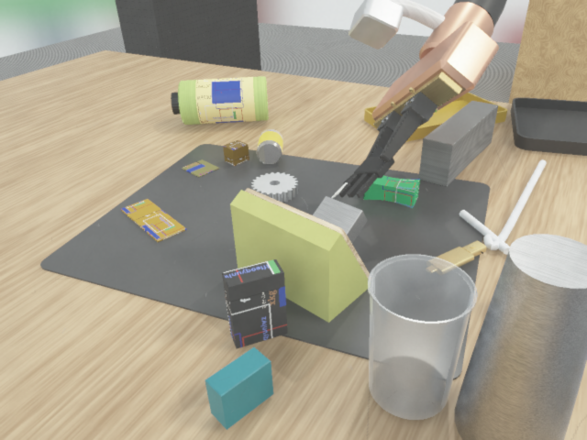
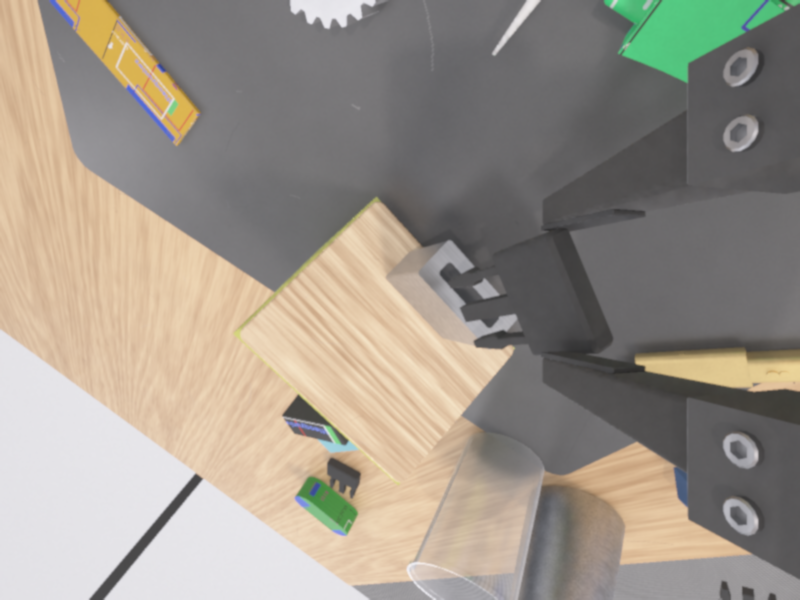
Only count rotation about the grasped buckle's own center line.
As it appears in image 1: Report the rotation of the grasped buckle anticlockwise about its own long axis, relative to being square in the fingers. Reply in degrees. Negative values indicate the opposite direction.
-22

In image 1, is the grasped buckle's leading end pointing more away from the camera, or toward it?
Toward

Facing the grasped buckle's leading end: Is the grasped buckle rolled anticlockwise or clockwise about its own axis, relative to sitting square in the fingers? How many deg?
22 deg clockwise

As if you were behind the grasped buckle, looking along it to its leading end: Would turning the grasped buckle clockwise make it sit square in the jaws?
Yes

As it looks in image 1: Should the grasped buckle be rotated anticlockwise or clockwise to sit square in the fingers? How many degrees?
22 deg anticlockwise
